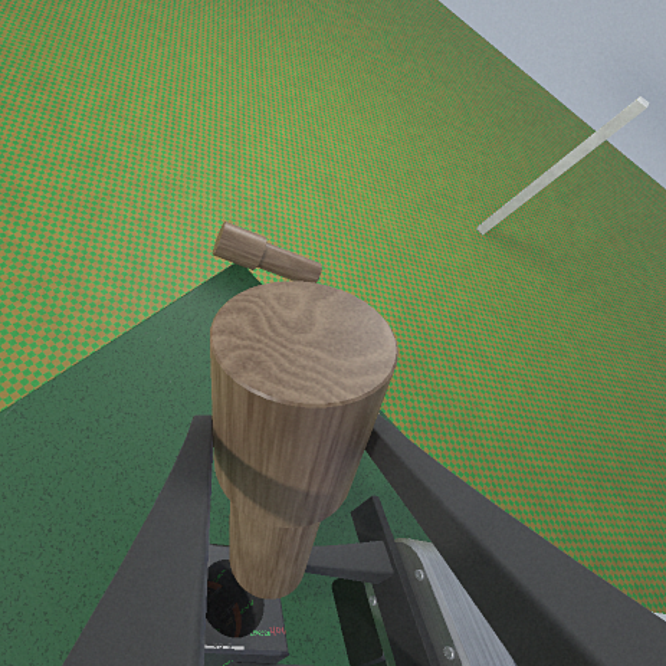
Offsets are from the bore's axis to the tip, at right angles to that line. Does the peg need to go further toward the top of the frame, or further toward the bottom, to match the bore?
Further toward the bottom
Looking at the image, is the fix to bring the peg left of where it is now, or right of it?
The fix is to bring it left.
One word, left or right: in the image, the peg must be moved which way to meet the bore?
left
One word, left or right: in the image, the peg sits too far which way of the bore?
right
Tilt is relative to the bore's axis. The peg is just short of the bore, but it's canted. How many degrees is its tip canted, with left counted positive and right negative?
-21°
